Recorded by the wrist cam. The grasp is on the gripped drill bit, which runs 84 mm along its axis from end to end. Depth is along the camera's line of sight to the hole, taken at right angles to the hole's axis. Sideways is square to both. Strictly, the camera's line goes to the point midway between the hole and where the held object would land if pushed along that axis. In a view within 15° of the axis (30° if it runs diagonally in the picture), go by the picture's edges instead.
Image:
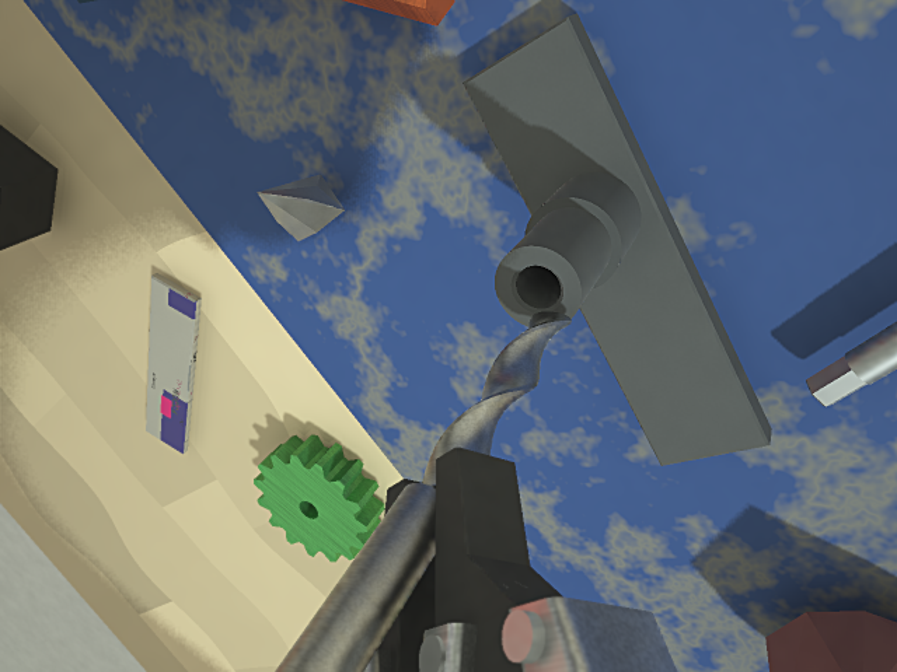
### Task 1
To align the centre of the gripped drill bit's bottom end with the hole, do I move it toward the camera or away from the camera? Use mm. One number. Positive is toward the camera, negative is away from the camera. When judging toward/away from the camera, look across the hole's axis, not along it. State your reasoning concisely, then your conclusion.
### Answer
Leading end at [550, 319], hole at [536, 288]
Gap along the axis ≈ 1.9 mm
Pushed straight in, it lands at [553, 315]
Its miss has a component of 11.3 px away from the camera
Scale that way ≈ 4.72 px/mm
Offset = 11.3 / 4.72 = 2.4 mm
So: 2.4

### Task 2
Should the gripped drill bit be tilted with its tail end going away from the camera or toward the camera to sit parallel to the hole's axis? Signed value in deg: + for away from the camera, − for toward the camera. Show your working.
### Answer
If it were straight, the gripped drill bit would be seen about 32° from end-on
It's seen about 39° from end-on
Its tail end leans 39 - 32 = 7° away from the camera, so its leading end points toward the camera
So: -7

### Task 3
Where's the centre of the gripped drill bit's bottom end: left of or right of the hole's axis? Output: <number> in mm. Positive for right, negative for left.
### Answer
5.4
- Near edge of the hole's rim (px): [549, 272]
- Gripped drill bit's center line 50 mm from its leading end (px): [418, 521]
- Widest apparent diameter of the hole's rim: 47 px
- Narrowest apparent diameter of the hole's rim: 41 px
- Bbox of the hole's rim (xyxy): [514, 266, 559, 310]
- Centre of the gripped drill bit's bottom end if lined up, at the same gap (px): [533, 293]
